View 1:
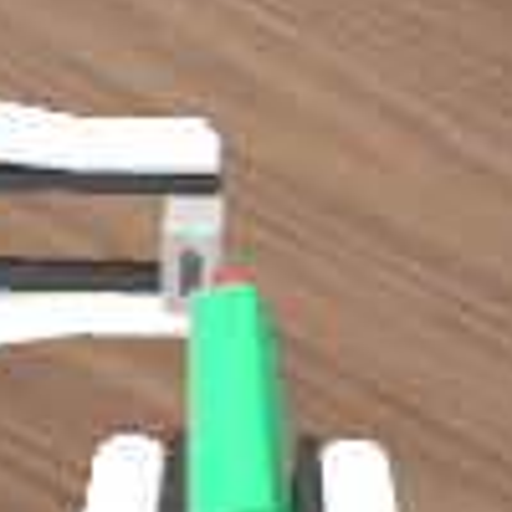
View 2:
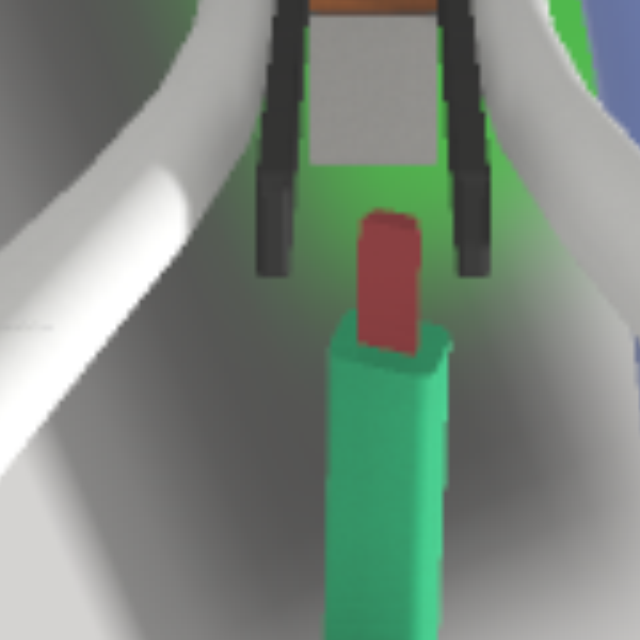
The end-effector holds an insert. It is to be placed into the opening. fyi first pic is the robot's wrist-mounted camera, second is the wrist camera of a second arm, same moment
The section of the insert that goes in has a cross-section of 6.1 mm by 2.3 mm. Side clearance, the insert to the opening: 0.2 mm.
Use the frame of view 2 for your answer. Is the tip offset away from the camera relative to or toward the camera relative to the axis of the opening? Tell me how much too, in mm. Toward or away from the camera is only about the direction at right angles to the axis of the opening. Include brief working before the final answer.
View 2: tip at (393, 218), opening at (373, 144)
View 1: tip at (229, 287), opening at (190, 272)
Let g be the gap along the axis, d the offset away from view 2's camera, and s the offset to the right in view 2
s ≈ 1.9 mm
In view 2 it looks 6.7 mm out along the axis: 0.86 g - 0.52 d = 6.7
In view 1 it looks 4.7 mm across the axis (right is positive): 0.99 d - 0.1 s = 4.7
Solving: g = 10.8 mm, d = 4.9 mm
So: 4.9 mm away

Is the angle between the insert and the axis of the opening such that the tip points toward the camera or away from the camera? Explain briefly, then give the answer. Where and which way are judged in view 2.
Tip at (393, 218)
30 mm back along its center line: (385, 483)
If it were straight, that would be at (392, 491)
The difference has a component of 7.7 px away from the camera
At about 7.34 px/mm, that's 7.7 / 7.34 = 1.0 mm
Its rear end leans asin(1.0 / 30) = 2° that way, so its tip points toward the camera
So: toward

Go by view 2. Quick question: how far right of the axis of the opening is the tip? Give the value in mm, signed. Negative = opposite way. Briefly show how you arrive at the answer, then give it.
Tip at (393, 218), opening at (373, 144)
Gap along the axis ≈ 10.8 mm
Pushed straight in, it lands at (393, 116)
Its miss has a component of 20.4 px right
Scale that way ≈ 10.85 px/mm
Offset = 20.4 / 10.85 = 1.9 mm
So: 1.9

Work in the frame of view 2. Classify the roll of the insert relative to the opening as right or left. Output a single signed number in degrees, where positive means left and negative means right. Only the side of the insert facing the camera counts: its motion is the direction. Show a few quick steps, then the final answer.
Across its tip, its midline runs from (363, 212) to (423, 225)
Matched to the opening, that would run from (362, 218) to (424, 219)
So it's rolled about 17° left
So: 17

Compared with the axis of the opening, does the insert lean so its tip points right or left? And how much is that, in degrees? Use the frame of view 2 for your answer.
1° right
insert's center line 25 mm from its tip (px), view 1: (233, 371)
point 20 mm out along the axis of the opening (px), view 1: (184, 329)
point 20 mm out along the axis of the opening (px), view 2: (373, 338)
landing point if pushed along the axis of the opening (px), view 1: (230, 258)
